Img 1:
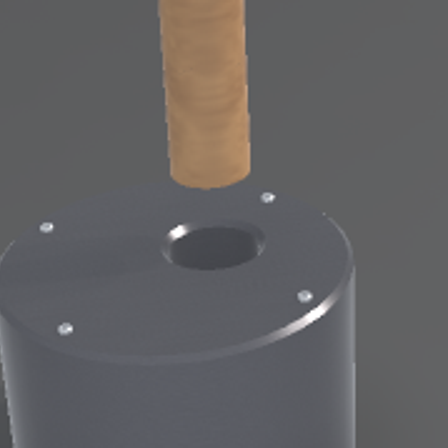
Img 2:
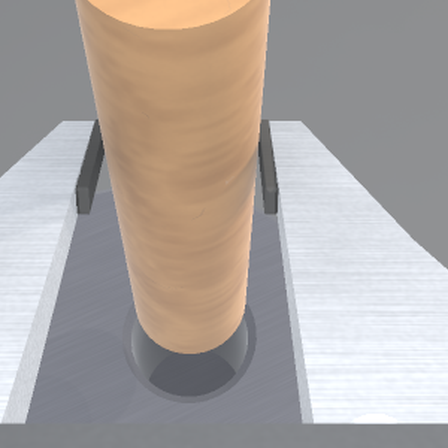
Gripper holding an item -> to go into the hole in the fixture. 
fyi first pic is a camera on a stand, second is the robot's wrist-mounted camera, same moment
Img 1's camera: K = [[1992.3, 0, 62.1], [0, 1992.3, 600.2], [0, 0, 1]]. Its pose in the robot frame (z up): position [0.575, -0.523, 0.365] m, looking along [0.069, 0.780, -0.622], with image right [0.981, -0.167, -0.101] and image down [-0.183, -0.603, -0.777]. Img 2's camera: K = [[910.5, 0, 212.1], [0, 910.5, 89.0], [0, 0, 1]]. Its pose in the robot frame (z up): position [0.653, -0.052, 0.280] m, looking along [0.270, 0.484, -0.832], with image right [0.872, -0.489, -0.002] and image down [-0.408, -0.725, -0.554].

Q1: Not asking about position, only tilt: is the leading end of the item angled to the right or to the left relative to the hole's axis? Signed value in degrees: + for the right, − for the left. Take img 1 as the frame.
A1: 0
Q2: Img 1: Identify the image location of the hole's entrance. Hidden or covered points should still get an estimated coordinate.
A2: (213, 243)
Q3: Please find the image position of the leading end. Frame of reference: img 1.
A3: (210, 169)
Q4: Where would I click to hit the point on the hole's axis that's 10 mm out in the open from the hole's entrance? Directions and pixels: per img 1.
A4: (211, 214)
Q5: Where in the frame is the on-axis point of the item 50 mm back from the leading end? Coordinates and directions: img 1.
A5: (201, 8)
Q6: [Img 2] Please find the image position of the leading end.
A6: (190, 299)
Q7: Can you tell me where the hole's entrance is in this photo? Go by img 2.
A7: (189, 334)
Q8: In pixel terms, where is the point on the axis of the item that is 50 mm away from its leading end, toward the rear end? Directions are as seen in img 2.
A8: (184, 193)
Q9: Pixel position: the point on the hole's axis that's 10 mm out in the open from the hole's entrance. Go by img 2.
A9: (188, 320)
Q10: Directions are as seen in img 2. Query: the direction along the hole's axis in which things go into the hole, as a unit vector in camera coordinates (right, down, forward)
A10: [0.00, 0.55, 0.83]
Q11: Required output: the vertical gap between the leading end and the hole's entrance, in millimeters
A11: 25 mm
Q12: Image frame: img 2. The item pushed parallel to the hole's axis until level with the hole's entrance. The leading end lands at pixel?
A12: (192, 337)
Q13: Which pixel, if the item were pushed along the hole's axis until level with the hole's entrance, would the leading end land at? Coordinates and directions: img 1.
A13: (215, 244)
